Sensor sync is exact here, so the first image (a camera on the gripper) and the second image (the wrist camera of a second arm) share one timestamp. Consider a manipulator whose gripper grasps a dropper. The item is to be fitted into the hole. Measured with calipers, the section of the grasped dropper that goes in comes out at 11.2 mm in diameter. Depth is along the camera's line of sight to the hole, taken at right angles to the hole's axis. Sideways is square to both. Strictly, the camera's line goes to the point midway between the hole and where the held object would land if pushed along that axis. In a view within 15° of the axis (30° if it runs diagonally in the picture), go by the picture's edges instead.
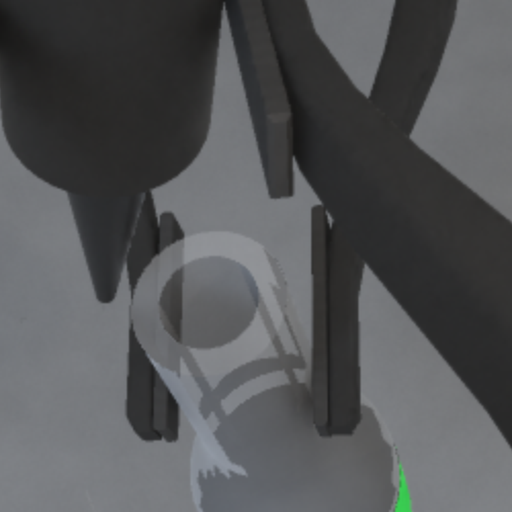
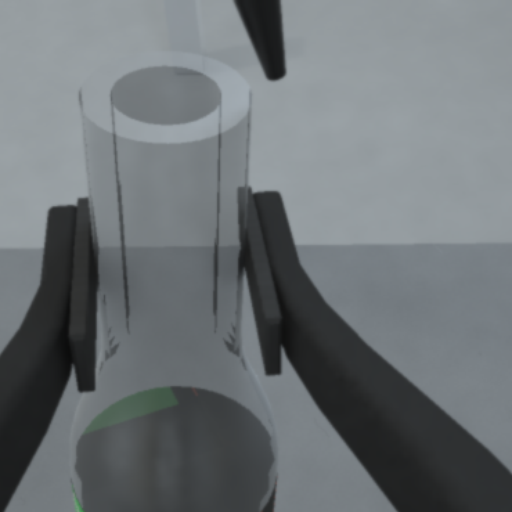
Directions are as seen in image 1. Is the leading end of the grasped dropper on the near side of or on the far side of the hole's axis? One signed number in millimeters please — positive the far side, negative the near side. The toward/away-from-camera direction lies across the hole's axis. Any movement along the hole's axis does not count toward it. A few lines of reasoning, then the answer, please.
Image 1: tip at x=105, y=294, hole at x=208, y=301
Image 2: tip at x=276, y=74, hole at x=166, y=94
Let g be the gap along the axis, d the offset away from image 1's camera, and s the offset to the right in image 1
s ≈ -9.8 mm
In image 1 it looks 6.1 mm out along the axis: 0.47 g + 0.88 d + 0.06 s = 6.1
In image 2 it looks 2.1 mm out along the axis: 0.86 g - 0.44 d - 0.28 s = 2.1
Solving: g = 2.5 mm, d = 6.3 mm
=> +6.3
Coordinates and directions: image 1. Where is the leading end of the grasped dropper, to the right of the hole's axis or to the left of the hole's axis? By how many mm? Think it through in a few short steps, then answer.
Tip at x=105, y=294, hole at x=208, y=301
Gap along the axis ≈ 2.5 mm
Pushed straight in, it lands at x=111, y=303
Its miss has a component of 85.3 px left
Scale that way ≈ 8.72 px/mm
Offset = 85.3 / 8.72 = 9.8 mm
=> Left, 9.8 mm
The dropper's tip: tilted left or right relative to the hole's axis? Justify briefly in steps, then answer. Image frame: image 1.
Tip at x=105, y=294
30 mm back along its center line: x=106, y=143
If it were straight, that would be at x=20, y=162
The difference has a component of 84.1 px right
At about 10.38 px/mm, that's 84.1 / 10.38 = 8.1 mm
Its rear end leans asin(8.1 / 30) = 16° that way, so its tip points left
=> Left
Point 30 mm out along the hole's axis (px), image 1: x=142, y=171
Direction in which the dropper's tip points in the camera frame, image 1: [-0.11, 0.57, 0.81]
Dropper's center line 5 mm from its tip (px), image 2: x=266, y=33
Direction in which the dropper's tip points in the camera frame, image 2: [0.21, 0.61, 0.76]
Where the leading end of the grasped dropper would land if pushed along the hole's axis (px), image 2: x=274, y=94
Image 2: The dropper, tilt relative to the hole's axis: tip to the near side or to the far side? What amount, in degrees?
Far side, 6 degrees
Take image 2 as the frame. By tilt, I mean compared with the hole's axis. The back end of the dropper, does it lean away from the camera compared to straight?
No
